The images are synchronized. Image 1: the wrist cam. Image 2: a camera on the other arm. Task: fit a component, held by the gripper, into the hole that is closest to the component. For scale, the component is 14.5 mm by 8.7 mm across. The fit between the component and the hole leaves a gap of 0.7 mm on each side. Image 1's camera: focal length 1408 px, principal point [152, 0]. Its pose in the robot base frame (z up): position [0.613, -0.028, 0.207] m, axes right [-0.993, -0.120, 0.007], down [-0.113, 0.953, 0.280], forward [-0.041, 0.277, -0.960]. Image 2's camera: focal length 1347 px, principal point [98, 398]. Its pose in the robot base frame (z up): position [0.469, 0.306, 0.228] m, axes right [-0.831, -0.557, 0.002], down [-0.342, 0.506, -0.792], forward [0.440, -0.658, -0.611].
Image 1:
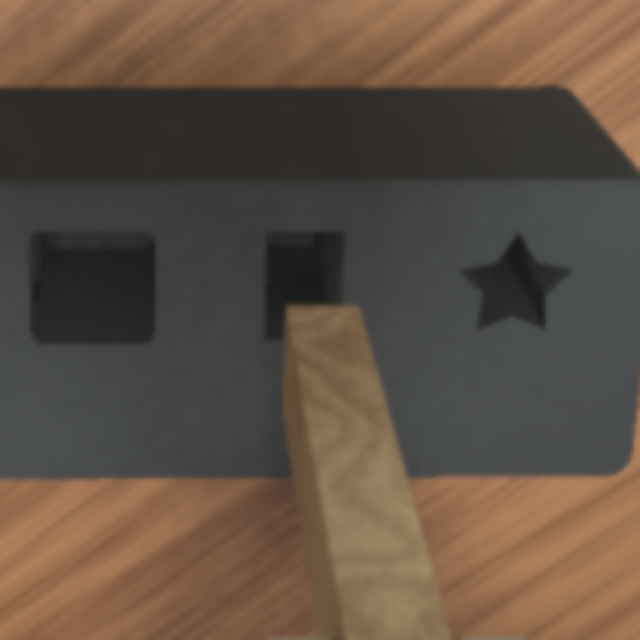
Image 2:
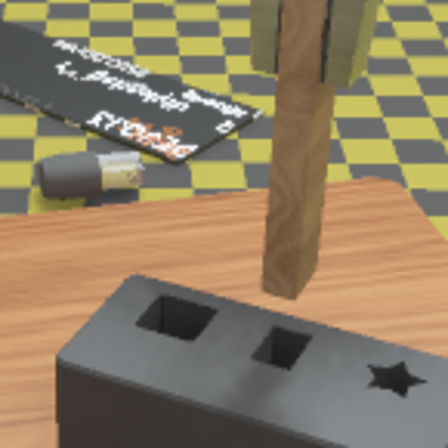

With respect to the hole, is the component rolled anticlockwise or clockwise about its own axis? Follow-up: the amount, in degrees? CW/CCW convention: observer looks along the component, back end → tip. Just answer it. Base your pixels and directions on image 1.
0°
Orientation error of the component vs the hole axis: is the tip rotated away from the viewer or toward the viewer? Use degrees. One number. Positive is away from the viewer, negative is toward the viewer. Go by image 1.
-1
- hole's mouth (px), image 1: [303, 287]
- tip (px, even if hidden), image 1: [319, 356]
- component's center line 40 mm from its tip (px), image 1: [367, 584]
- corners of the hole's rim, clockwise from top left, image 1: [267, 233], [343, 233], [339, 340], [264, 340]
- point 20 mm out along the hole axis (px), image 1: [322, 367]
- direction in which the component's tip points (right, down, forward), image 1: [0.00, -0.29, 0.96]
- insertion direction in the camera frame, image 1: [-0.01, -0.28, 0.96]
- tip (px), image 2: [288, 283]
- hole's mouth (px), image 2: [282, 347]
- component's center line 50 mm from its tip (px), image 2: [306, 87]
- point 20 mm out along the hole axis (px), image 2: [289, 277]
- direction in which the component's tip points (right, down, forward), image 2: [0.01, 0.79, 0.62]
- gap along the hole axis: 18 mm
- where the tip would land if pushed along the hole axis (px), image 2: [282, 346]
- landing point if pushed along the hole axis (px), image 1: [303, 284]
